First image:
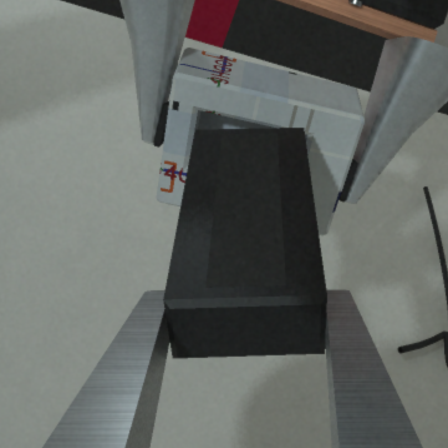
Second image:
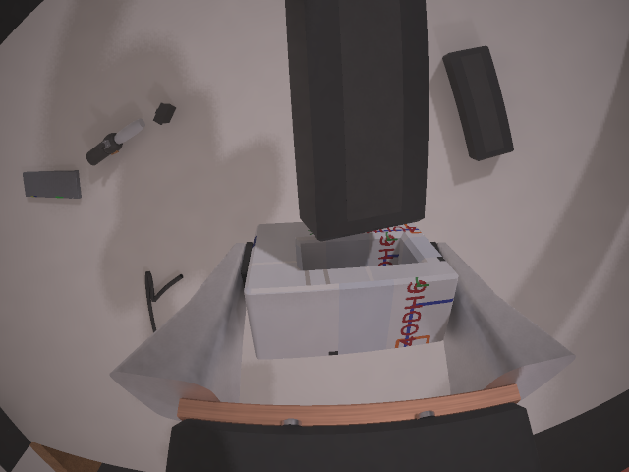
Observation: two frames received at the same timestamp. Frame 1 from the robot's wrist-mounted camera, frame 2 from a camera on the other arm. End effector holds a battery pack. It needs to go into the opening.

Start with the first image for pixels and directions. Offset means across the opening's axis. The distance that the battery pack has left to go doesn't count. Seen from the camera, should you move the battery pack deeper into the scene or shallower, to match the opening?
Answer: Deeper
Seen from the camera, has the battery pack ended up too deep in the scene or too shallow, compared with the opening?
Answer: Too shallow
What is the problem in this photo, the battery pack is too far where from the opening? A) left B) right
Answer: B
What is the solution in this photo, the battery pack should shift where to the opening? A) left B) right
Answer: A
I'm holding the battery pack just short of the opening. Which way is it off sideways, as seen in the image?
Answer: Right.
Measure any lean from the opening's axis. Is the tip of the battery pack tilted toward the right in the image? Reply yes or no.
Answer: no
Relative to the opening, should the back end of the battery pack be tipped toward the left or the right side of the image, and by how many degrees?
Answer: Toward the left side, 2 degrees
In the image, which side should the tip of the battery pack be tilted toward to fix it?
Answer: Right
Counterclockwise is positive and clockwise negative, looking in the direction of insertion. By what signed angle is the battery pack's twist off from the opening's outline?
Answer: +14°
